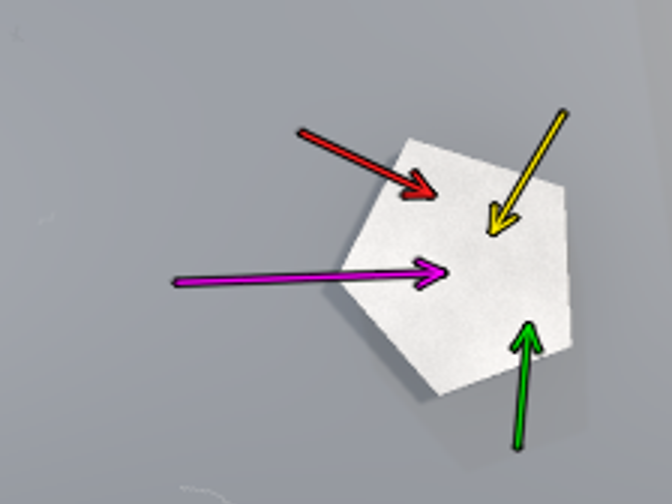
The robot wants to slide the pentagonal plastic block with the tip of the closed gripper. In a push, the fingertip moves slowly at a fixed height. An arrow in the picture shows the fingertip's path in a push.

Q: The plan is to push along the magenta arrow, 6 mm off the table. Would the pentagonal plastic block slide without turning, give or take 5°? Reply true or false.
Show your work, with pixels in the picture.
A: The push goes from (176, 282) to (442, 272).
In the picture, it goes mostly right.
The center of mass is at (467, 271).
The push's line passes through the center of mass.
Pushing right, through the center of mass, slides it with almost no turn.
Answer: true
